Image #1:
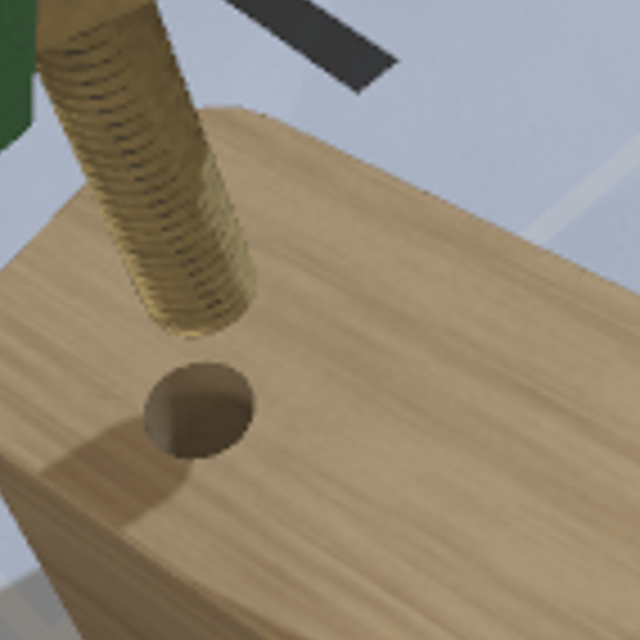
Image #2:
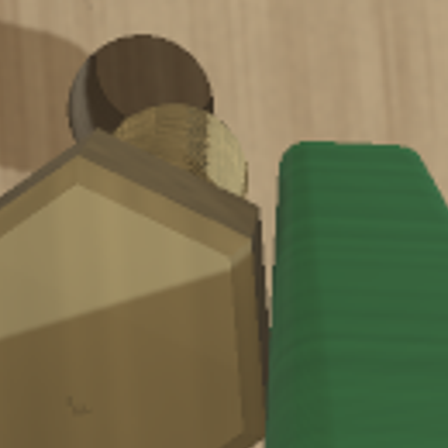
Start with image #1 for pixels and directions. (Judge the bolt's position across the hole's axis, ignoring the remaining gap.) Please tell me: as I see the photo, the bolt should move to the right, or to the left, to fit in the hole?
To the left
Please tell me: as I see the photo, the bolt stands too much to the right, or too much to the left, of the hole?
Too much to the right
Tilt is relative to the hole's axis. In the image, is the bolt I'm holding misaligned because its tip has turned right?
Yes
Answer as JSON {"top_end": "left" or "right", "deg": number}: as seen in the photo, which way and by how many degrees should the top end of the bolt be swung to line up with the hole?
{"top_end": "right", "deg": 1.8}
